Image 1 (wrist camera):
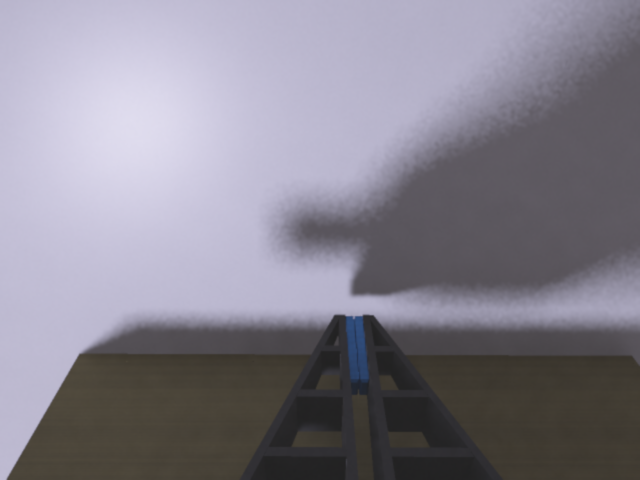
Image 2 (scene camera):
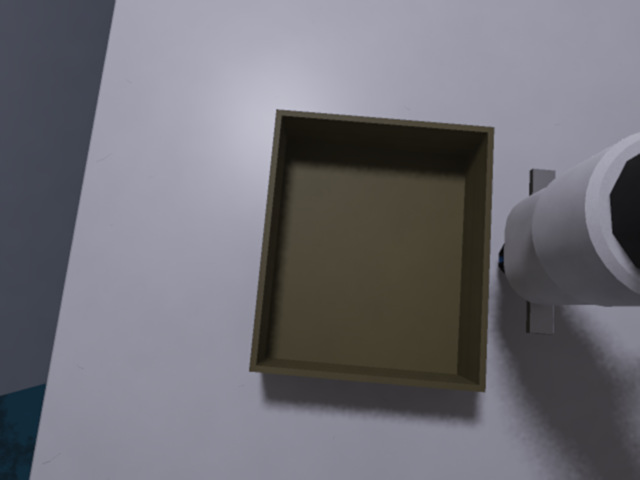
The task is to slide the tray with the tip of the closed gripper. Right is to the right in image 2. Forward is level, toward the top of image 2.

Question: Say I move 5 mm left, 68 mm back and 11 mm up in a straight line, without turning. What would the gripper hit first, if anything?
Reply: Nothing
